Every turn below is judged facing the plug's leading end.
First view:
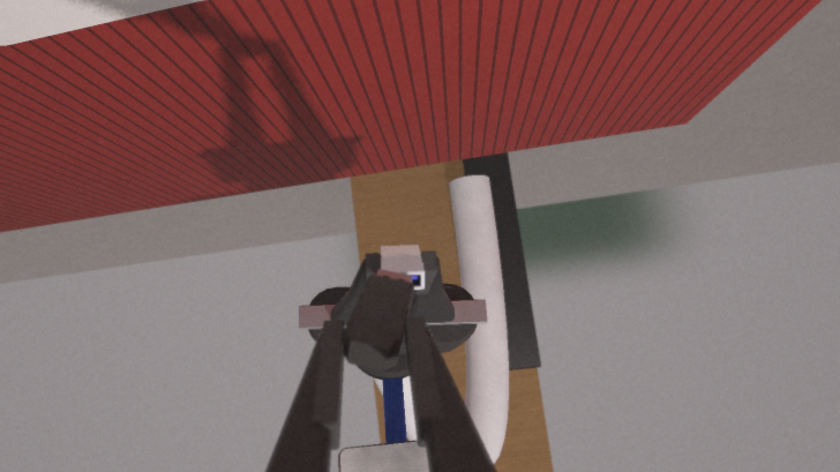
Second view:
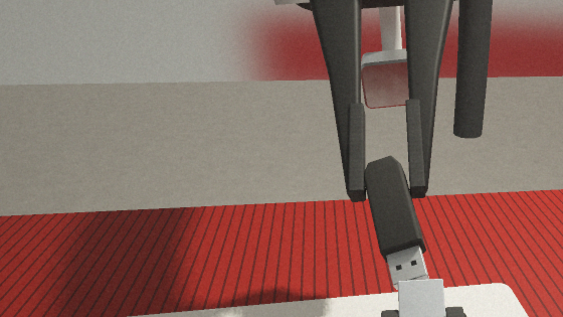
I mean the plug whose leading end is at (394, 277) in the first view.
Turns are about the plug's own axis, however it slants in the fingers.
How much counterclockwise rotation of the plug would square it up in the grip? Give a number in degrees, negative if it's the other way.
-11
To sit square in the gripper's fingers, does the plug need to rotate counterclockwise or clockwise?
Clockwise
